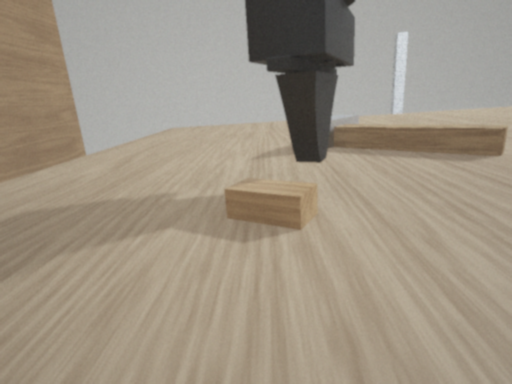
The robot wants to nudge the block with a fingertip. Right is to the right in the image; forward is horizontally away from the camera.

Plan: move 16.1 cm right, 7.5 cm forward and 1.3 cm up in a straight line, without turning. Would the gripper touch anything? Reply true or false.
false
